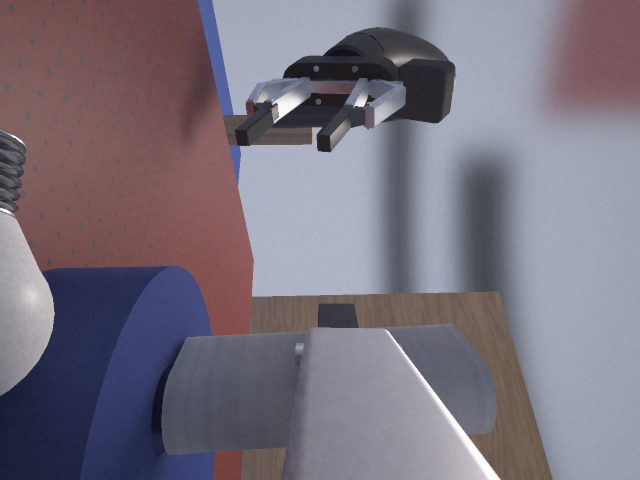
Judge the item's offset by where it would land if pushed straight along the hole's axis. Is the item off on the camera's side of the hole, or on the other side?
the camera's side
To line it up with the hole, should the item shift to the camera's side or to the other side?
the other side
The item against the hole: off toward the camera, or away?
toward the camera
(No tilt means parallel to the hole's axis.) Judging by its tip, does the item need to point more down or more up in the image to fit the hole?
up
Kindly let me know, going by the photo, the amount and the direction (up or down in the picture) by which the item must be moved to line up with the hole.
Down, 4 mm
